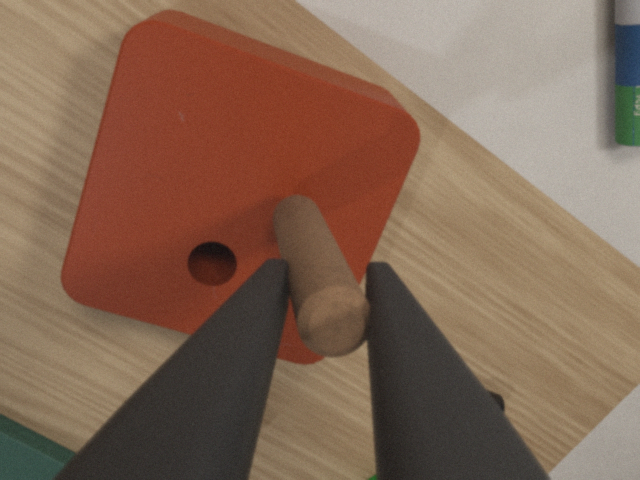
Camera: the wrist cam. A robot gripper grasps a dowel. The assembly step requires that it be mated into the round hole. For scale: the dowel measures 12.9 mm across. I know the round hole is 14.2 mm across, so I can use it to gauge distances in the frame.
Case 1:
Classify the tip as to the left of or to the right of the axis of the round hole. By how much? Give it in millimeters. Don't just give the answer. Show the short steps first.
Tip at (296, 216), round hole at (212, 264)
Gap along the axis ≈ 8.4 mm
Pushed straight in, it lands at (294, 206)
Its miss has a component of 80.1 px to the right
Scale that way ≈ 3.53 px/mm
Offset = 80.1 / 3.53 = 22.7 mm
=> 22.7 mm right

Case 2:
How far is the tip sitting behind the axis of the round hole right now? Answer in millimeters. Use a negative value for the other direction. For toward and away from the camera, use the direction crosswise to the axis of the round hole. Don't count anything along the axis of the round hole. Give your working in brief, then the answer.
Tip at (296, 216), round hole at (212, 264)
Gap along the axis ≈ 8.4 mm
Pushed straight in, it lands at (294, 206)
Its miss has a component of 61.1 px toward the viewer
Scale that way ≈ 3.25 px/mm
Offset = 61.1 / 3.25 = 18.8 mm
=> -18.8

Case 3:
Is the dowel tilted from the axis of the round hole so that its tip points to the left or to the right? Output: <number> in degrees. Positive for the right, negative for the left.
-2

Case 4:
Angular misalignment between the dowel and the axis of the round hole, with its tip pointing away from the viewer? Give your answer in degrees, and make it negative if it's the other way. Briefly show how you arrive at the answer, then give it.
If it were straight, the dowel would be seen about 21° from end-on
It's seen about 15° from end-on
Its tail end leans 21 - 15 = 6° toward the viewer, so its tip points away from the viewer
=> 6
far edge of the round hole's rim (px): (211, 286)
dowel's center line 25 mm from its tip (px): (305, 242)
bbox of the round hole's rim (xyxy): [187, 241, 236, 286]
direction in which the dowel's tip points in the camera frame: [-0.14, -0.26, 0.95]
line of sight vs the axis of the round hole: 25°
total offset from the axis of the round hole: 29.4 mm
